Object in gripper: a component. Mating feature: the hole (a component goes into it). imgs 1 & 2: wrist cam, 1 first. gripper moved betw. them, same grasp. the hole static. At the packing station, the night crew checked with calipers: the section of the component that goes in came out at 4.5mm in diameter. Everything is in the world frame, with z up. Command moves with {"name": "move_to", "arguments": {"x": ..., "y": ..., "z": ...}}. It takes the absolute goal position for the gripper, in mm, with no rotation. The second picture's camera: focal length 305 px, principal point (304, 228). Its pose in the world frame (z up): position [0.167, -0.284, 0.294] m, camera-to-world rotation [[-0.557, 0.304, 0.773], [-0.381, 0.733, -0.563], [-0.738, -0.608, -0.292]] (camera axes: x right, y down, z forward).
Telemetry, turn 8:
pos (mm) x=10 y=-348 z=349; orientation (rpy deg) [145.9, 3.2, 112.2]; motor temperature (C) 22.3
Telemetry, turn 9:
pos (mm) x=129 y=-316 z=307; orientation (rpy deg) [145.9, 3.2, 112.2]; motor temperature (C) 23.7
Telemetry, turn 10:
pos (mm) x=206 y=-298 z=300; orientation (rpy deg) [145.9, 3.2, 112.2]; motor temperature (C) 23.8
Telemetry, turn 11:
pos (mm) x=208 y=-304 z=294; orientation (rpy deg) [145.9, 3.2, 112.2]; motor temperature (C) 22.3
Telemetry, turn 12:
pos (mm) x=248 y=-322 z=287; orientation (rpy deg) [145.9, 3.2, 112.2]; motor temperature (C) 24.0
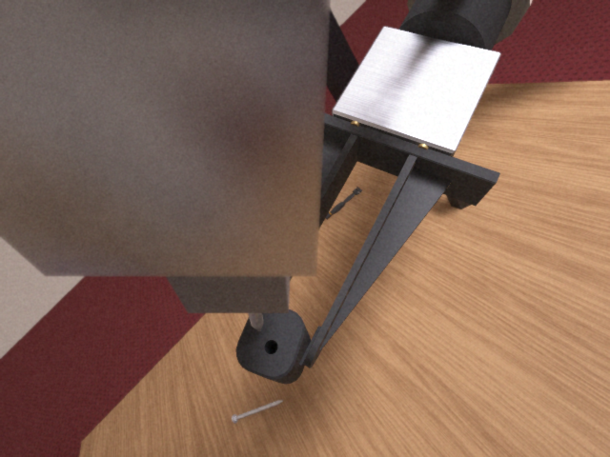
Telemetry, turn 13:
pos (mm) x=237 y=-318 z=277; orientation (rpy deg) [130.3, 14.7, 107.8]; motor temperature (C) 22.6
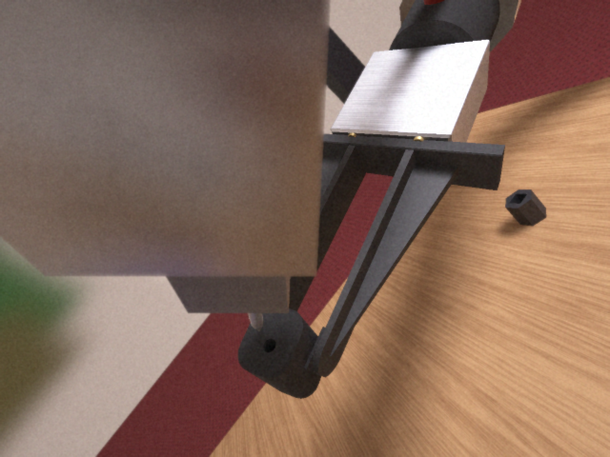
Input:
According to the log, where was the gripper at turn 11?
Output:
x=208 y=-304 z=294
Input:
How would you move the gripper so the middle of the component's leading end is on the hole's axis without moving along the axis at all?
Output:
{"name": "move_to", "arguments": {"x": 232, "y": -314, "z": 273}}
